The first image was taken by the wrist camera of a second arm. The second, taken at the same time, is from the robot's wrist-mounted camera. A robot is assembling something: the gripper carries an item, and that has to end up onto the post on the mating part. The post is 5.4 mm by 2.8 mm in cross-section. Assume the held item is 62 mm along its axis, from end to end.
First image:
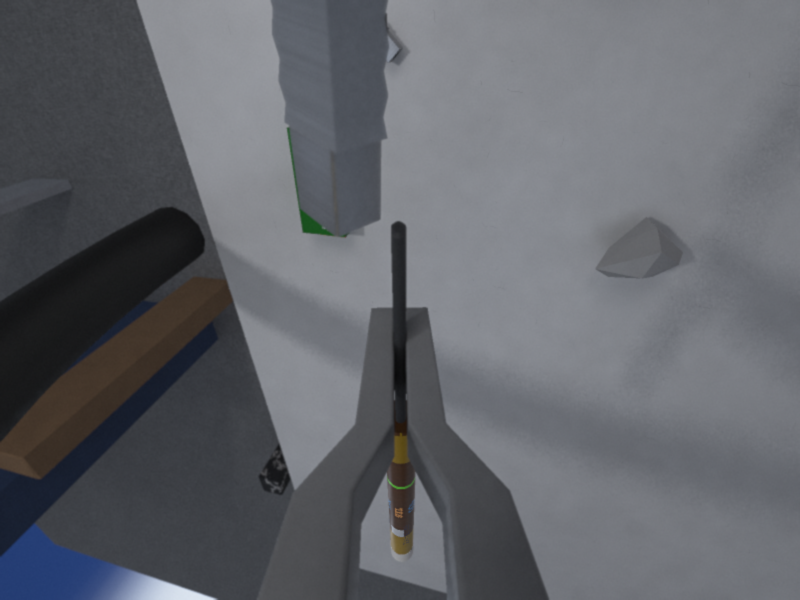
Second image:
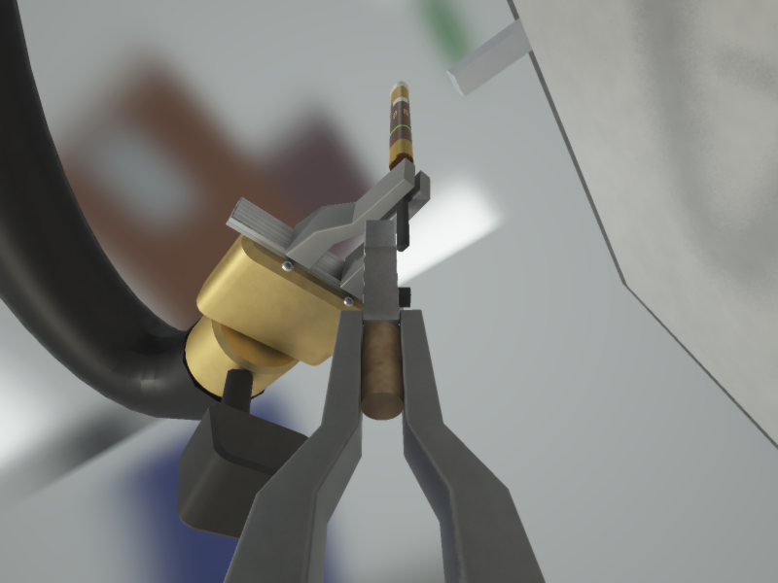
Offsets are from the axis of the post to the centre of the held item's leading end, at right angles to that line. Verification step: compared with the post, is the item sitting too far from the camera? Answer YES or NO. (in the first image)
YES
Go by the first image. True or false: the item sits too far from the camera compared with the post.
True
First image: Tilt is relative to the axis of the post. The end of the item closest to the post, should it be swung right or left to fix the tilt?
It should be swung right.
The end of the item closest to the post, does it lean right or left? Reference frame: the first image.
It leans left.
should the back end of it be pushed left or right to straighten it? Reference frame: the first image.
left
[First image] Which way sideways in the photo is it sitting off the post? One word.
left
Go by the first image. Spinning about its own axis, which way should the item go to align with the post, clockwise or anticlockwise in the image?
It should go clockwise.
